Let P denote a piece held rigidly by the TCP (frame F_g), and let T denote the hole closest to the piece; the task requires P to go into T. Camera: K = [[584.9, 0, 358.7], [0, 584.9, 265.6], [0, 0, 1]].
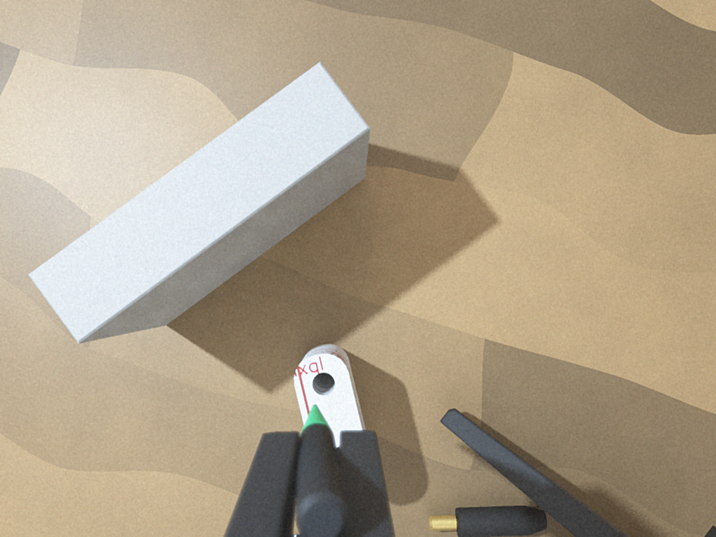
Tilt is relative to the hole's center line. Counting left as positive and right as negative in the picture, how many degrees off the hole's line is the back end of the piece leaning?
-4°
